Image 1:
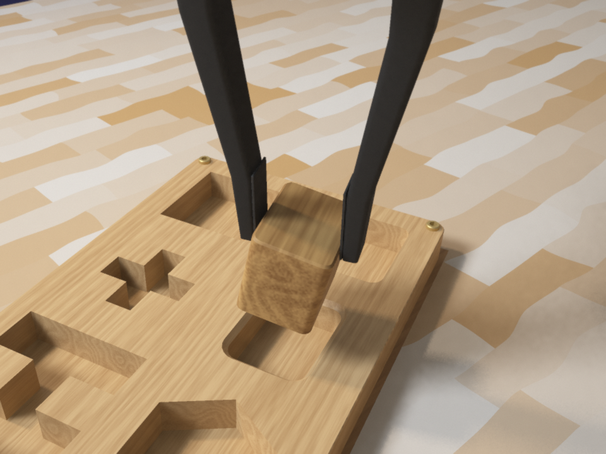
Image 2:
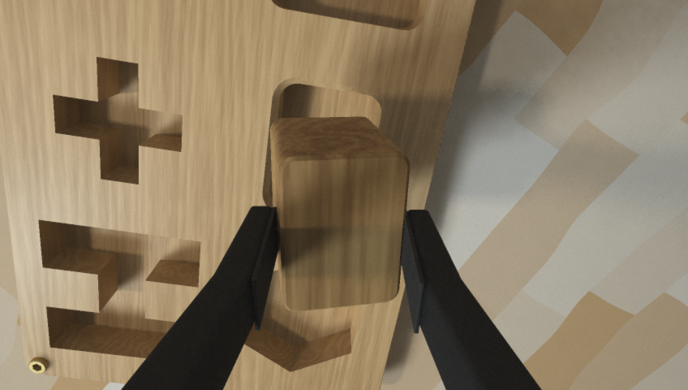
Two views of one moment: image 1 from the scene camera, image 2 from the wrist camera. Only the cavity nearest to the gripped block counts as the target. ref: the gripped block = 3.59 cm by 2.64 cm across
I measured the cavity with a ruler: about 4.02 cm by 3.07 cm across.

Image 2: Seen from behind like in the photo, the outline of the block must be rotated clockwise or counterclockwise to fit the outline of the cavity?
clockwise

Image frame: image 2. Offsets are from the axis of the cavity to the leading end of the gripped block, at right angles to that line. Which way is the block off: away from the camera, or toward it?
away

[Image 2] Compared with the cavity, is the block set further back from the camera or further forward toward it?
Further back

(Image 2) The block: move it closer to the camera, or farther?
Closer

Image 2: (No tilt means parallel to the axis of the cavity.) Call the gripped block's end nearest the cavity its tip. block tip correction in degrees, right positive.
11

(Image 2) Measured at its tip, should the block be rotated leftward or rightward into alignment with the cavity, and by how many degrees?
Rightward, 11°
